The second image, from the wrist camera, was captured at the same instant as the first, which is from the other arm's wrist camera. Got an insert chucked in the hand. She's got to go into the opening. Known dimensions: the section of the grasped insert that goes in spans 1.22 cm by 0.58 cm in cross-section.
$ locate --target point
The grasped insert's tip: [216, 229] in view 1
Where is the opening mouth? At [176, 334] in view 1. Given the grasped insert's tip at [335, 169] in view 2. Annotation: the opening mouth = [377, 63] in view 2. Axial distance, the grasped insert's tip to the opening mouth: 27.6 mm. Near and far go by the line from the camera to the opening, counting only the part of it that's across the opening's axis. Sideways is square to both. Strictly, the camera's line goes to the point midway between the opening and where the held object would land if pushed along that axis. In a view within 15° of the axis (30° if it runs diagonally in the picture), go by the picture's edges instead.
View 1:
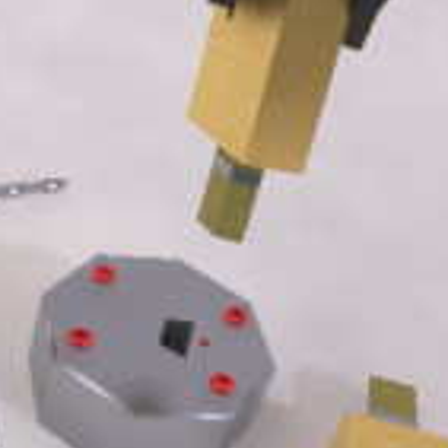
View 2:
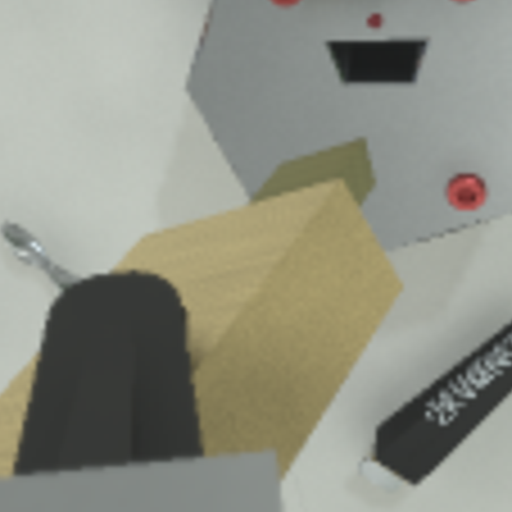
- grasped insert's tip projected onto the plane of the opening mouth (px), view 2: [360, 57]
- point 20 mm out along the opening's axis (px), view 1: [201, 263]
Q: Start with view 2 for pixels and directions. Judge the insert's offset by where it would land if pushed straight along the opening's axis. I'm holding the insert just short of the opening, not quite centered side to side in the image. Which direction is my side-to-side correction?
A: Rightward.
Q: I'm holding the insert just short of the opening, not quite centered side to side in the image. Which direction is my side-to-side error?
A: Leftward.
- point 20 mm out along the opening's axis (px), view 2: [361, 142]
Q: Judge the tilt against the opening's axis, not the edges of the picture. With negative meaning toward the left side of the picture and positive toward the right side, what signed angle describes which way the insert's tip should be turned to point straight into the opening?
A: -16°
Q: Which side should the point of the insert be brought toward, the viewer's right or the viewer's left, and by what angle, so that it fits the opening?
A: The viewer's left, 16°
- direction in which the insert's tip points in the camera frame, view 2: [0.51, -0.52, 0.69]
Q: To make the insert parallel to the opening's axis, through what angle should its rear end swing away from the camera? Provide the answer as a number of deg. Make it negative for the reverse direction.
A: -5
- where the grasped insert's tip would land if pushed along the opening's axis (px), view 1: [182, 329]
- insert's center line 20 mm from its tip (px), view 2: [258, 269]
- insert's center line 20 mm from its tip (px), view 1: [244, 135]
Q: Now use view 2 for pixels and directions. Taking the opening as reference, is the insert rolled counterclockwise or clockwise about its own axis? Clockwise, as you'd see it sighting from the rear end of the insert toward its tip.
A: counterclockwise
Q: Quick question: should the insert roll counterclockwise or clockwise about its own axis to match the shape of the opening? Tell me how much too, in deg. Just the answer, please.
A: 27 degrees clockwise
